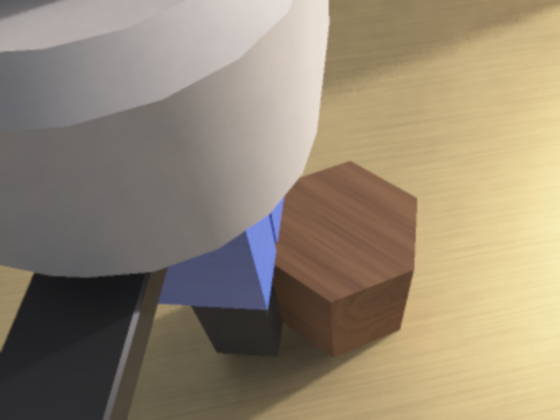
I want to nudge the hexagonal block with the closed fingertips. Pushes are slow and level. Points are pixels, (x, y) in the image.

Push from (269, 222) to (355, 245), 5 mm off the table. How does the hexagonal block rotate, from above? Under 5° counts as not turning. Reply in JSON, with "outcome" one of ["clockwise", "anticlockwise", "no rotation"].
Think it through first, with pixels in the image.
In the image, it goes mostly right.
The center of mass is at (341, 261). Projected to the push's height, it's at (341, 285).
The push's line passes above the center of mass.
Pushing right, above the center of mass, turns it clockwise.
Answer: {"outcome": "clockwise"}
